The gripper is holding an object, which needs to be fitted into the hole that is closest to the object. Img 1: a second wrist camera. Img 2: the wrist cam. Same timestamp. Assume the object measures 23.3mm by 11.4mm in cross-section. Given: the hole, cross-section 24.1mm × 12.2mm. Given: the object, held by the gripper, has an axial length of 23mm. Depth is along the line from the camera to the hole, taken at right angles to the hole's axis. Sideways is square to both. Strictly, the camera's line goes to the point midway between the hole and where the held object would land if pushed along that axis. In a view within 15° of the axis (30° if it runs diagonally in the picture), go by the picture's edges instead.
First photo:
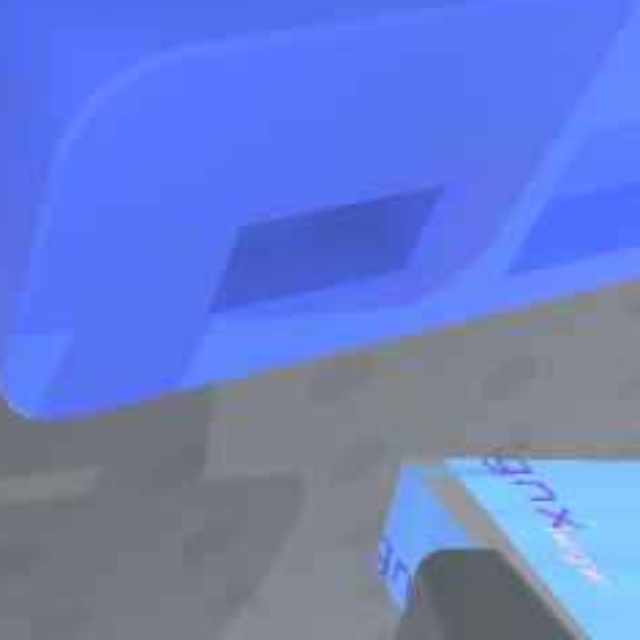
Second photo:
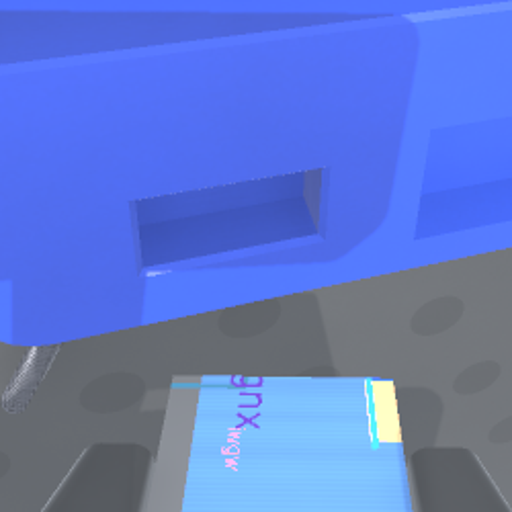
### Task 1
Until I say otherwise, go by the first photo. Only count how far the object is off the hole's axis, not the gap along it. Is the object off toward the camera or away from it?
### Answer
away
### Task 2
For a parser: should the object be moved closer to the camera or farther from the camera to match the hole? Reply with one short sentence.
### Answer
It should be moved closer to the camera.
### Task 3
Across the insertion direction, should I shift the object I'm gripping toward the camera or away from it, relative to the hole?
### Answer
I should shift it toward the camera.
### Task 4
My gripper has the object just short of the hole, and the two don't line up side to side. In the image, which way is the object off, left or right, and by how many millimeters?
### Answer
Left, 3.3 mm
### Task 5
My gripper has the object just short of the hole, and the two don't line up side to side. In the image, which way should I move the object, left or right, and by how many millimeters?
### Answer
Right, 3.3 mm
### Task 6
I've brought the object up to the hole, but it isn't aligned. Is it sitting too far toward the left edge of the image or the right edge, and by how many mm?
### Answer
The left edge, 3.3 mm
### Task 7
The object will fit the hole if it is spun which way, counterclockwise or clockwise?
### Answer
counterclockwise
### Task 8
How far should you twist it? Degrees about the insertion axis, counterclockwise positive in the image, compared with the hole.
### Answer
+2
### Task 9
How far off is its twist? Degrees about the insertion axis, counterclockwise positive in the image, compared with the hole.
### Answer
-2
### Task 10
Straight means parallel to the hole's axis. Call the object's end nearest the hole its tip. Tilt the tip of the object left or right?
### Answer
Left
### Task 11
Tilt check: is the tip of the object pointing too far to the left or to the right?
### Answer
right
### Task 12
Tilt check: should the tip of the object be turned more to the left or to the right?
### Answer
left
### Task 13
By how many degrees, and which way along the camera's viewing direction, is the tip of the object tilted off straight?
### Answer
20° away from the camera
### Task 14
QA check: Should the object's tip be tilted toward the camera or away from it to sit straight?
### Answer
The tip should be tilted 20° toward the camera.
